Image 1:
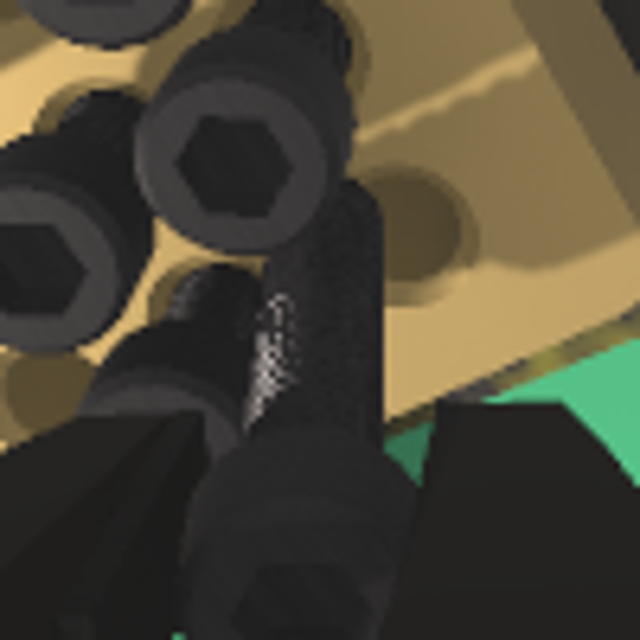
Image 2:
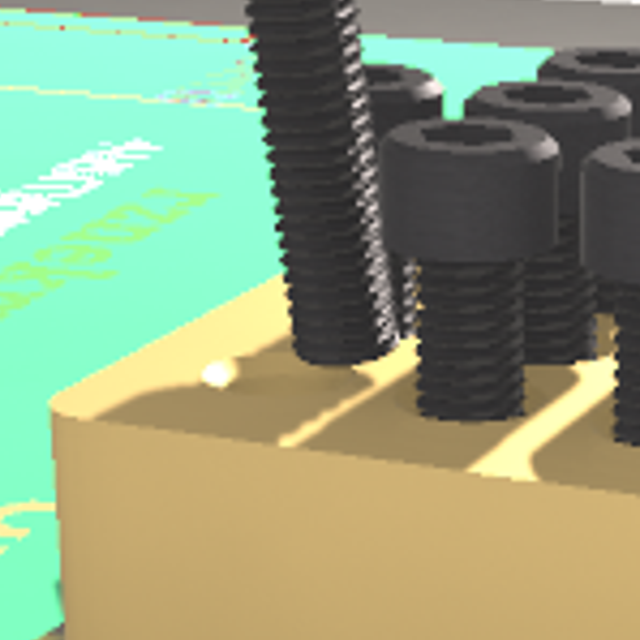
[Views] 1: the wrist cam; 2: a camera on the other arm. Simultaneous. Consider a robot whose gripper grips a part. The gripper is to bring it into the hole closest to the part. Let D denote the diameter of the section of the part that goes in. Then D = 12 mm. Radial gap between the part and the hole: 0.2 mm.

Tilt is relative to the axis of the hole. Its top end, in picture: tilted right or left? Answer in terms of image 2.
left
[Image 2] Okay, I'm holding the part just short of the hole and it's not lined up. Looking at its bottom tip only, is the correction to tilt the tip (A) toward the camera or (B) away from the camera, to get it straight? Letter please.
A
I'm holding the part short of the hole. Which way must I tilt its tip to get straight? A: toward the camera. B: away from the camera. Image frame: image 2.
A
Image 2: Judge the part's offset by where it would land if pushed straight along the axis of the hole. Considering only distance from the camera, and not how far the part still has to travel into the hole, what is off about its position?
It is too far from the camera
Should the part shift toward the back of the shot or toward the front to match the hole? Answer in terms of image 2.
Toward the front
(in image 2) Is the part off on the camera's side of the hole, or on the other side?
the other side
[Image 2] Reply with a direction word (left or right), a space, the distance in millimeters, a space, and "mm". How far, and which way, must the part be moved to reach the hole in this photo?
left 7 mm
